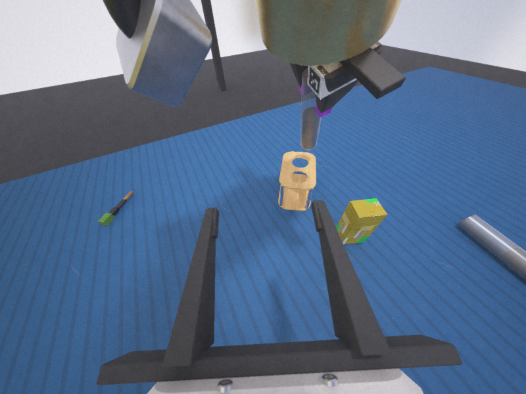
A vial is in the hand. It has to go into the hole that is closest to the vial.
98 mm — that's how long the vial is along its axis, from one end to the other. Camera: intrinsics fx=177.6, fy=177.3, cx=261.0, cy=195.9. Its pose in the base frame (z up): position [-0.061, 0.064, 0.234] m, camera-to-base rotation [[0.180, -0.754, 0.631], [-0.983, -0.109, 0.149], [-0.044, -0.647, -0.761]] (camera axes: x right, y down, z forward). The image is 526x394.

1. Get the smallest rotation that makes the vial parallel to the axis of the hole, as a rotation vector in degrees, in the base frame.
[5, 24, 0]
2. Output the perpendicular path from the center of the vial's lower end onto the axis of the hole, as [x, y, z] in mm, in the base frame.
[-5.2, 7.5, 0.0]
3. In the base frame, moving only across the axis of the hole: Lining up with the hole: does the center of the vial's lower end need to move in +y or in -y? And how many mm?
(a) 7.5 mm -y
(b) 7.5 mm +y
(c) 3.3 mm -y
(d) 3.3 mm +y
b
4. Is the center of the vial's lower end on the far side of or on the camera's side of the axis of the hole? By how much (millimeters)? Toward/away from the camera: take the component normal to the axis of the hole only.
Unclear from this view: somewhere between 1.0 mm to the far side and 11.0 mm to the far side. I'd look again from closer, or from another side.
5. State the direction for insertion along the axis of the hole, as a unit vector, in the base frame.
[0.00, 0.00, -1.00]
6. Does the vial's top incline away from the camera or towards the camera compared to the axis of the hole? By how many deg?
24° towards
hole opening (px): (300, 161)
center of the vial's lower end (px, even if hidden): (308, 144)
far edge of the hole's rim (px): (301, 156)
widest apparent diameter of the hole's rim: 16 px
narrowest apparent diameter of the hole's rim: 10 px
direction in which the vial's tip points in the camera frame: [0.20, 0.29, 0.94]
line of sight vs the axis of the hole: 52°
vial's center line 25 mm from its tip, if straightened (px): (311, 126)
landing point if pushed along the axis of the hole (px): (305, 159)
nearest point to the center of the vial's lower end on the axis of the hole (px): (302, 145)
